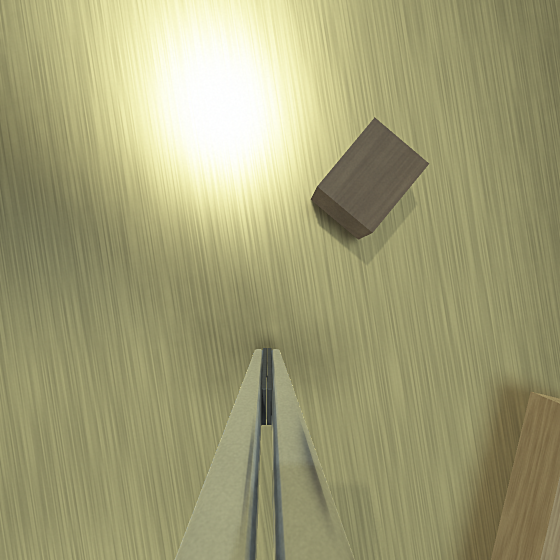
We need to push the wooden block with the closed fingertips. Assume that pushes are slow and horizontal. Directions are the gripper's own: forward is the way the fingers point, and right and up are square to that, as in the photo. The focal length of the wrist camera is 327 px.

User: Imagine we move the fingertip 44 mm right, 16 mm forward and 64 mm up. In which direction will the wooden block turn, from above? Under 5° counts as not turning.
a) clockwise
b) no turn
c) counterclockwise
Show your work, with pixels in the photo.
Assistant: The push goes from [267, 362] to [373, 205].
In the photo, it goes mostly up.
The center of mass is at [366, 182].
The push's line passes right of the center of mass.
Pushing up, right of the center of mass, turns it counterclockwise.
Answer: c
